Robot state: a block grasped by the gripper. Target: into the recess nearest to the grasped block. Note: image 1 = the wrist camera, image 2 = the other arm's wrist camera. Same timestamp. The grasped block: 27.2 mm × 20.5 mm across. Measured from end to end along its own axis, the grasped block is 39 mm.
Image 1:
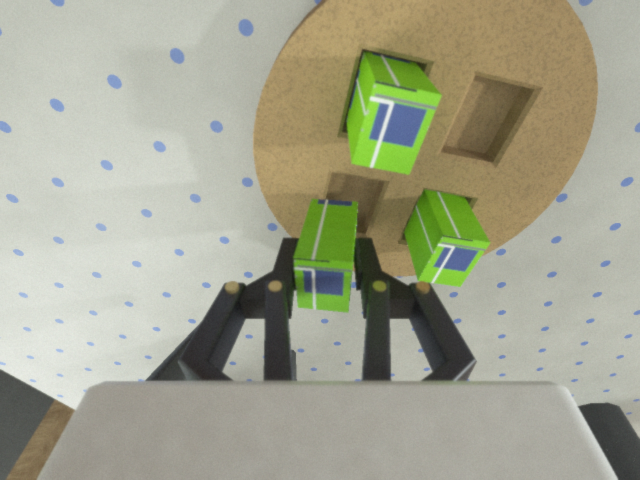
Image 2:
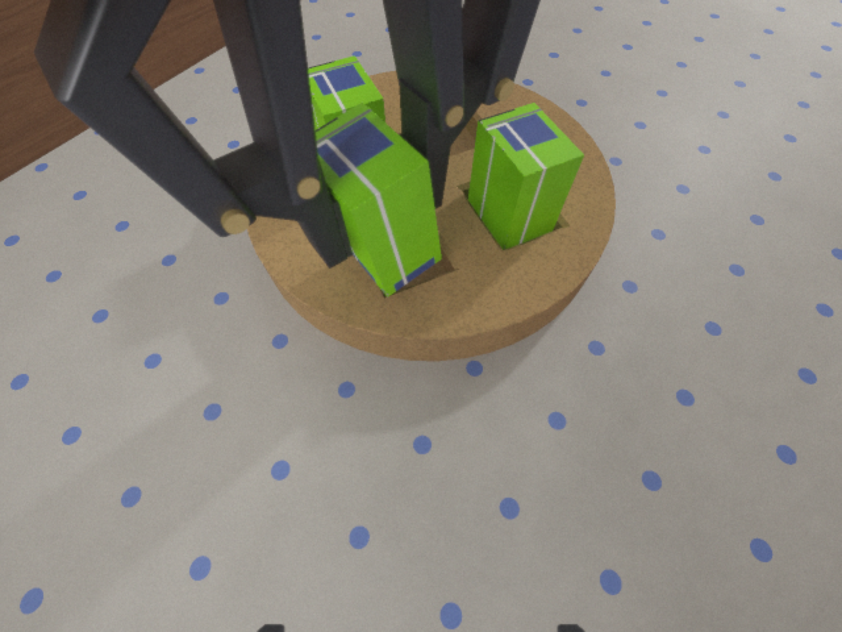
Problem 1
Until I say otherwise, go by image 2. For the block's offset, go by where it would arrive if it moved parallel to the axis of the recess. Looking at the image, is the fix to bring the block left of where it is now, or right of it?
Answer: The fix is to bring it right.
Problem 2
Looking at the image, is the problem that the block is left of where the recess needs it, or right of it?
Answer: It's left of it.
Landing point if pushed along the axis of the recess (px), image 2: (391, 264)
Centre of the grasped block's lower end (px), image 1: (334, 225)
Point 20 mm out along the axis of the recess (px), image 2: (399, 202)
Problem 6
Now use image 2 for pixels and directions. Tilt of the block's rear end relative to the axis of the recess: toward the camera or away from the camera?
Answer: Toward
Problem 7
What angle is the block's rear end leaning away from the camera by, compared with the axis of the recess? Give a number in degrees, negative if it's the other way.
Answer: -3
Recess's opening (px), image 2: (402, 244)
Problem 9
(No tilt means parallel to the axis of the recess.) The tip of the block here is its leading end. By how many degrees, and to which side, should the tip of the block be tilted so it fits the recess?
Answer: 7° to the left
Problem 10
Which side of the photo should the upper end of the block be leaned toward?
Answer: The right.
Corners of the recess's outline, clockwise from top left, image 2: (354, 224), (416, 203), (454, 266), (387, 292)
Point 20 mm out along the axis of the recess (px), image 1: (352, 233)
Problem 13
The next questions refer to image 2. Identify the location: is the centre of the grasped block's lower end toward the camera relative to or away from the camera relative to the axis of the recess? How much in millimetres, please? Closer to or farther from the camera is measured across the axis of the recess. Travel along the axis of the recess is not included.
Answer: 8 mm toward
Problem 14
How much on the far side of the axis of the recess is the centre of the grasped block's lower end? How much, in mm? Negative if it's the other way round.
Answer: -8
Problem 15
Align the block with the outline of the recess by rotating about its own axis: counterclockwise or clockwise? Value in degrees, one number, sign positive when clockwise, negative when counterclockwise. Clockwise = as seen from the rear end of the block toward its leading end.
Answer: +12
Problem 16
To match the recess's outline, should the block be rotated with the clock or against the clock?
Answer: with
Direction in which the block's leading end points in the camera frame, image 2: [0.12, 0.42, 0.90]
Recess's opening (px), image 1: (350, 207)
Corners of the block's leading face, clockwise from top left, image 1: (311, 198), (358, 201), (354, 249), (313, 245)
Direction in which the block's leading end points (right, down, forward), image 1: [0.13, -0.62, 0.78]
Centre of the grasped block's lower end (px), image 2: (390, 249)
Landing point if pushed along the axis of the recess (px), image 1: (333, 214)
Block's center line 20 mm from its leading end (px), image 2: (375, 207)
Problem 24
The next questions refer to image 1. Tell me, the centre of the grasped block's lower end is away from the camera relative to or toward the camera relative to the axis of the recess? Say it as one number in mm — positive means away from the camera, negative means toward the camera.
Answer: +4
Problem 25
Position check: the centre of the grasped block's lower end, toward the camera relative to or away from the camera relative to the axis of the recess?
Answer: Away
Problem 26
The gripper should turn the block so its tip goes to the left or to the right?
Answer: So the tip goes to the left.
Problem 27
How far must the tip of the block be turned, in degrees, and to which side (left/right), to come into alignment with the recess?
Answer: 7 degrees, left
